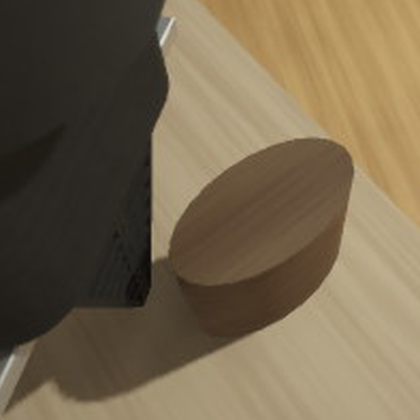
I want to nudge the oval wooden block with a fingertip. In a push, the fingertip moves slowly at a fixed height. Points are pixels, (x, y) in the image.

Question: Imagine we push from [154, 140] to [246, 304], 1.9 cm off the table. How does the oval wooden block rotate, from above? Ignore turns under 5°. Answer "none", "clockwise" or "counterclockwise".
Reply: counterclockwise
